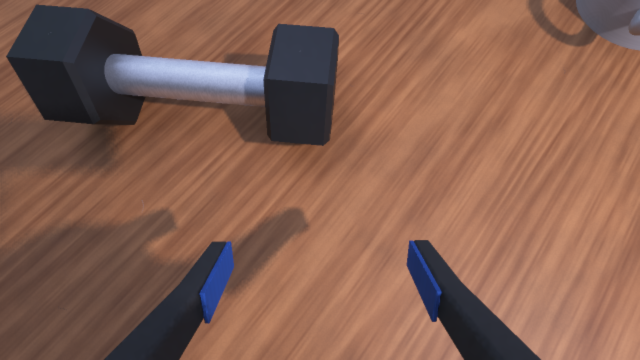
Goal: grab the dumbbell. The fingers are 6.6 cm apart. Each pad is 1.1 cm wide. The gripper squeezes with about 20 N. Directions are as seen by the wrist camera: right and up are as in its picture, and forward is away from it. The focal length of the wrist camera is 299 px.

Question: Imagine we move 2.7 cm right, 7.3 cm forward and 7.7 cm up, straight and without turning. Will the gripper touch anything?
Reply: Yes.

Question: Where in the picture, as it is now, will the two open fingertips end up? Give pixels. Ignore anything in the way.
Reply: [310, 100] and [416, 100]

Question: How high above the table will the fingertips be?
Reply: 2.7 cm

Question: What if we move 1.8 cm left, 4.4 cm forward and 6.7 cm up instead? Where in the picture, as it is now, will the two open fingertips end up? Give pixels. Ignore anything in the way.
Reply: [223, 105] and [348, 104]

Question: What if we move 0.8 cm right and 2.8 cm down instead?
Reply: [253, 327] and [428, 325]

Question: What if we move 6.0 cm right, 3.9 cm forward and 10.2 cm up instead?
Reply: [372, 35] and [501, 34]
